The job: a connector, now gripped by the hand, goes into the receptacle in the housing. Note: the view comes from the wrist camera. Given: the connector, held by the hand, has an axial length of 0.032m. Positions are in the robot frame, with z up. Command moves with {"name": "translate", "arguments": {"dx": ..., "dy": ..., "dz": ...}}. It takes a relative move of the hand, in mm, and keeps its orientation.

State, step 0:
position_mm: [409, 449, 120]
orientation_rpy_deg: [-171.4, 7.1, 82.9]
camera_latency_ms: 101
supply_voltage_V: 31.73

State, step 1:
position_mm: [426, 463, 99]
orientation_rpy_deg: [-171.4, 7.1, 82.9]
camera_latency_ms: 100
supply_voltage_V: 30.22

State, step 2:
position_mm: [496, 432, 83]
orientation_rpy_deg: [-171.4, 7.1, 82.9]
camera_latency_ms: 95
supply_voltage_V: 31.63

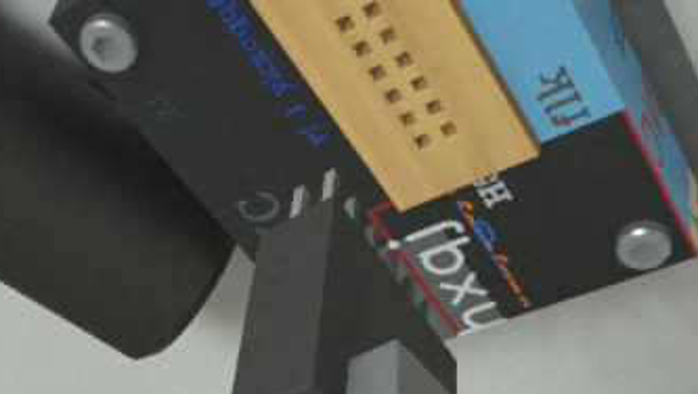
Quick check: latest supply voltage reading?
31.63 V

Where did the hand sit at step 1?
[426, 463, 99]

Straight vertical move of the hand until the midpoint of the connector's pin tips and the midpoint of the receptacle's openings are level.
{"name": "translate", "arguments": {"dx": 0, "dy": 0, "dz": -31}}
